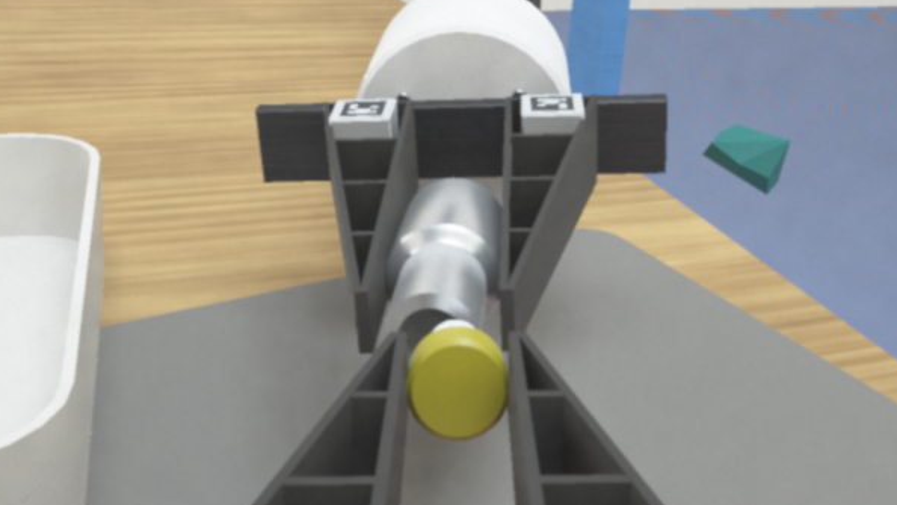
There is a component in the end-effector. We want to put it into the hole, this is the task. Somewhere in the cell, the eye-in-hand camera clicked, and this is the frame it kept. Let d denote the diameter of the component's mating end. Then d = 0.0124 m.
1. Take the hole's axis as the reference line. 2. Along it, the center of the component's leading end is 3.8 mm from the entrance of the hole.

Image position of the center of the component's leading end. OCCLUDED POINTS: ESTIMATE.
[455, 347]
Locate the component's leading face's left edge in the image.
[427, 343]
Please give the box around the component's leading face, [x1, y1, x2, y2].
[427, 320, 482, 375]
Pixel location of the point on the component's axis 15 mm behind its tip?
[456, 367]
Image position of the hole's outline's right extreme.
[464, 346]
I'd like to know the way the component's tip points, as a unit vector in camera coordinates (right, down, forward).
[-0.05, -0.05, 1.00]
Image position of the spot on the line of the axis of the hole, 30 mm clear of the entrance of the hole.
[415, 412]
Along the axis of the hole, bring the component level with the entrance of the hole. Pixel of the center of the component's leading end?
[456, 340]
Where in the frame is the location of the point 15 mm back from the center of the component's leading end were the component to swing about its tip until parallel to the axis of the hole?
[449, 382]
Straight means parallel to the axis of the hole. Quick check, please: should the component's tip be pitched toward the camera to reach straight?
Yes
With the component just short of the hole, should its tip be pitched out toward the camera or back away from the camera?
Out toward the camera
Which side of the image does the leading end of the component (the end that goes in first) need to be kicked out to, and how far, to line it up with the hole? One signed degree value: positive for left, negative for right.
-3°
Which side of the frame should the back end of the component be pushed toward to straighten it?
Left
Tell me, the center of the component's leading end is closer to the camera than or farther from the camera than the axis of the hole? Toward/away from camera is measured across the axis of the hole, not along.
Closer
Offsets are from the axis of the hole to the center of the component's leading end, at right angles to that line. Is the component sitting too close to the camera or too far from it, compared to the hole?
Too close
